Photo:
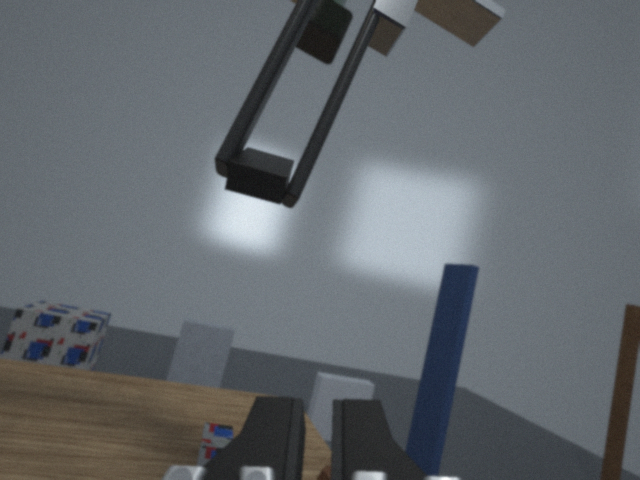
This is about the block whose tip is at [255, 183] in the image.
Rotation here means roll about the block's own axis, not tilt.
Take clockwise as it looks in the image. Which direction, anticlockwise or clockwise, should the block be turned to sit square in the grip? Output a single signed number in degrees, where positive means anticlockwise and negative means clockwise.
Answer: -10.7
